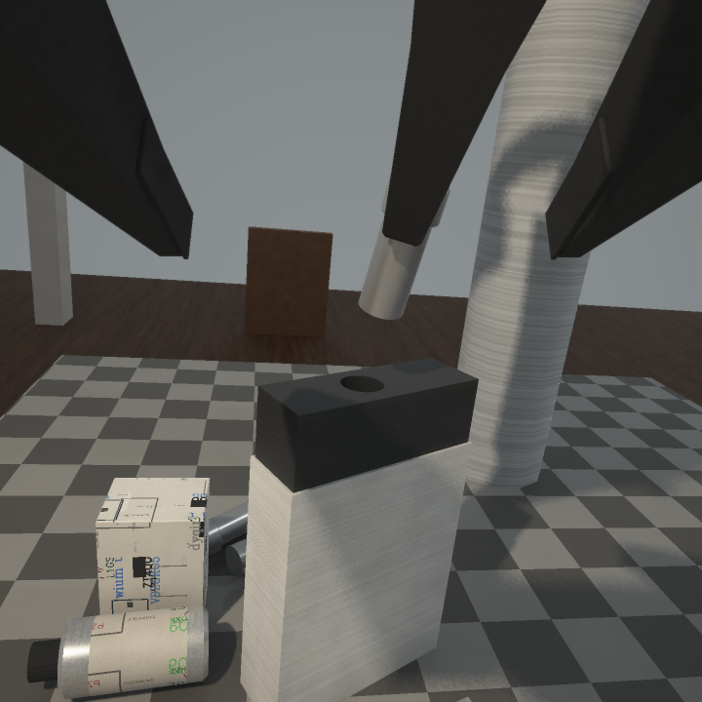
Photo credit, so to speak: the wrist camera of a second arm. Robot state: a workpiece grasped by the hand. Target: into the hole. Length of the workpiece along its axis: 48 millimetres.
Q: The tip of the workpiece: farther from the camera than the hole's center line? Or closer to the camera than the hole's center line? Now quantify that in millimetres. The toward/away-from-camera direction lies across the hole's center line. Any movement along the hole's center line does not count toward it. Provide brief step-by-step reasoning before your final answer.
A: Tip at (380, 308), hole at (362, 383)
Gap along the axis ≈ 30.2 mm
Pushed straight in, it lands at (371, 385)
Its miss has a component of 0.4 px closer to the camera
Scale that way ≈ 0.94 px/mm
Offset = 0.4 / 0.94 = 0.4 mm
Answer: 0.4 mm closer
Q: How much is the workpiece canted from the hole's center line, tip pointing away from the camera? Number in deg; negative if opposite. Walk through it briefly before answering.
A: If it were straight, the workpiece would be seen about 77° from end-on
It's seen about 66° from end-on
Its back end leans 77 - 66 = 11° closer to the camera, so its tip points farther from the camera
Answer: 11
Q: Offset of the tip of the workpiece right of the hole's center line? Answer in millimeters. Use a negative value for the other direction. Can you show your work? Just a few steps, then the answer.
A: Tip at (380, 308), hole at (362, 383)
Gap along the axis ≈ 30.2 mm
Pushed straight in, it lands at (371, 385)
Its miss has a component of 9.8 px right
Scale that way ≈ 2.63 px/mm
Offset = 9.8 / 2.63 = 3.7 mm
Answer: 3.7
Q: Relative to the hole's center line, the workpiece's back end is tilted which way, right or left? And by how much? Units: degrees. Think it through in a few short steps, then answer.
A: Tip at (380, 308)
20 mm back along its center line: (396, 258)
If it were straight, that would be at (386, 253)
The difference has a component of 9.9 px right
At about 2.85 px/mm, that's 9.9 / 2.85 = 3.5 mm
Its back end leans asin(3.5 / 20) = 10° that way, so its tip points left
Answer: 10° right
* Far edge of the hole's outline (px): (363, 376)
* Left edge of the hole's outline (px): (340, 381)
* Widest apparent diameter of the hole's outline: 44 px
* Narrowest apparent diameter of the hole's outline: 16 px
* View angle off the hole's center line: 69°
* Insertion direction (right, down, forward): [-0.09, 0.95, 0.31]
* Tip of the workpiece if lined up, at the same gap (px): (370, 306)
